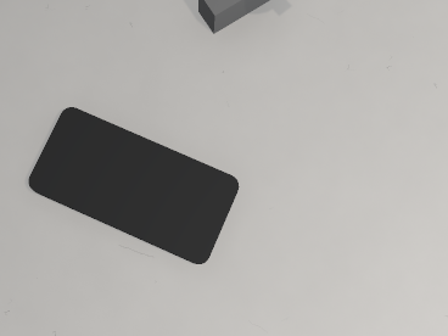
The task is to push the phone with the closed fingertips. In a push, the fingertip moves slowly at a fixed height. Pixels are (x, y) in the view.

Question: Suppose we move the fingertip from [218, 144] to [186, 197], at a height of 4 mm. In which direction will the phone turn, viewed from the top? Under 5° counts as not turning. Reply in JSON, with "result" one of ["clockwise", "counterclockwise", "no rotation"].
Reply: {"result": "clockwise"}
